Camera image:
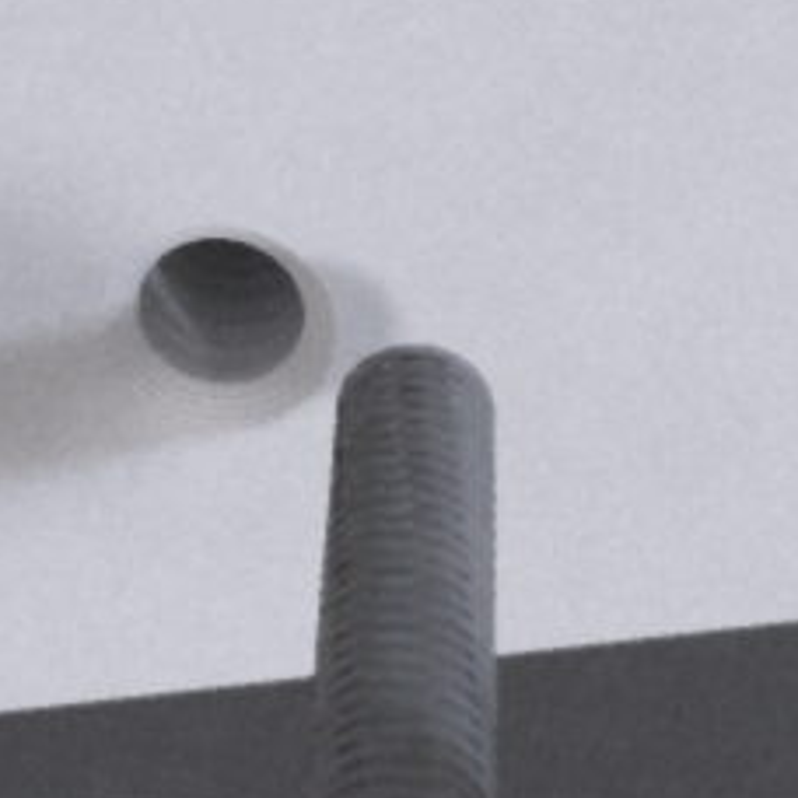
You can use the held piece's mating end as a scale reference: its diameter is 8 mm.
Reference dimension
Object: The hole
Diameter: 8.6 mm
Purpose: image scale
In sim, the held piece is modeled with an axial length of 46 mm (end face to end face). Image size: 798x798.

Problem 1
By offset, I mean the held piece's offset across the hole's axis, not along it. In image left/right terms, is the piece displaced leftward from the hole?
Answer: No
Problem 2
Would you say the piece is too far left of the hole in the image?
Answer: No
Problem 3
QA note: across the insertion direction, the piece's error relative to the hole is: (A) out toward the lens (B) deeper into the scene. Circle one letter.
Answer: A
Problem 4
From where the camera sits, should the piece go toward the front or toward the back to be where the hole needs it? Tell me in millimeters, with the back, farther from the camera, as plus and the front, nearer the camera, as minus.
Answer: +1.3 mm
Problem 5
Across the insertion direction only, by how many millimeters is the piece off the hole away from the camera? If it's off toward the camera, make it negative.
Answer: -1.3 mm
